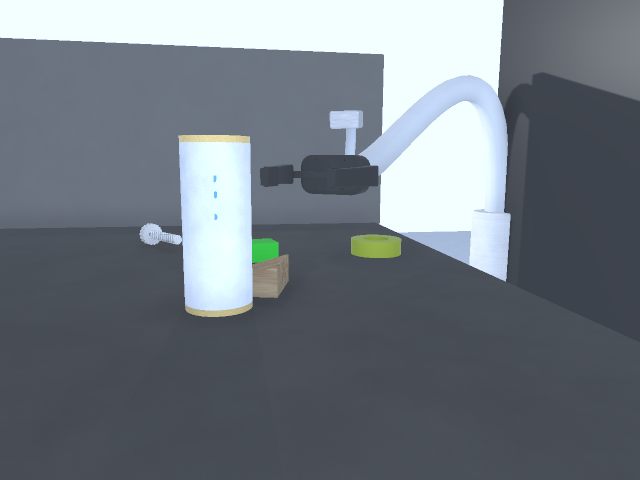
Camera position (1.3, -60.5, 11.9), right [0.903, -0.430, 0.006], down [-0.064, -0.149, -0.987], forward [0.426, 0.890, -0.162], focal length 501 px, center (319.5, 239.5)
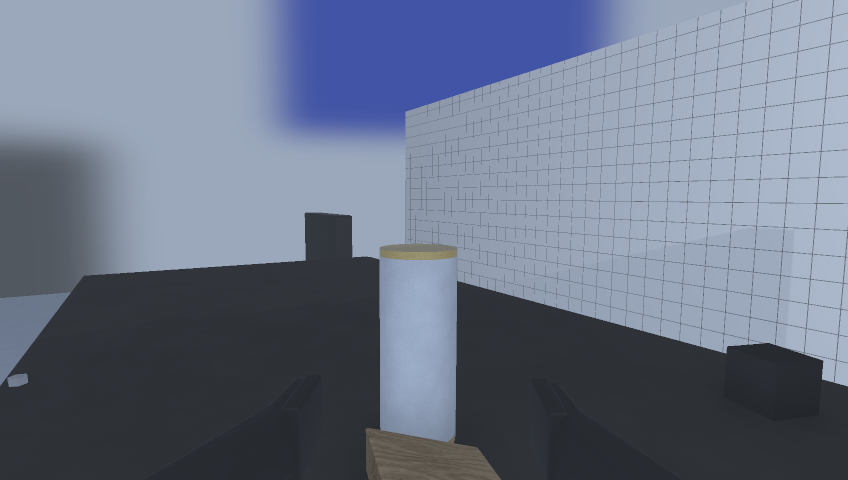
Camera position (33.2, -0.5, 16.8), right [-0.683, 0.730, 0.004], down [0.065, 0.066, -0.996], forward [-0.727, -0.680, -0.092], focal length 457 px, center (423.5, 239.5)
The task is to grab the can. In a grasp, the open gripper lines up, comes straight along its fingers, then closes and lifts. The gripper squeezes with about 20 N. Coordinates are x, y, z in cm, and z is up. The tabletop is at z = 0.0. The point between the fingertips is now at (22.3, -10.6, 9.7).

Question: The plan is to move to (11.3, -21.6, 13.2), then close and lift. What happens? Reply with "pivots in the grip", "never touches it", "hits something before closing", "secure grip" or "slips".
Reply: secure grip

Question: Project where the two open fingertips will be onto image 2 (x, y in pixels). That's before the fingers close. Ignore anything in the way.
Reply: (366, 251) and (470, 252)

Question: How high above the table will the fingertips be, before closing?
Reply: 13.2 cm
